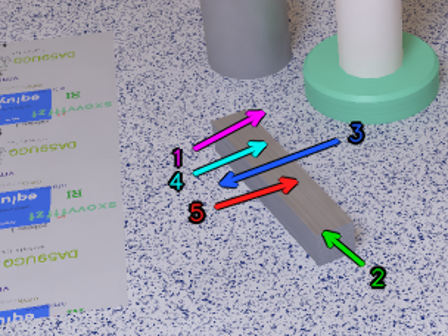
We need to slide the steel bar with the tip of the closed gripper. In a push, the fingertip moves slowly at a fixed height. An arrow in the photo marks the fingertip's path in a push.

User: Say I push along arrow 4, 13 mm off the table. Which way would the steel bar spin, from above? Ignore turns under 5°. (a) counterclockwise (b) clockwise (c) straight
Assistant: b
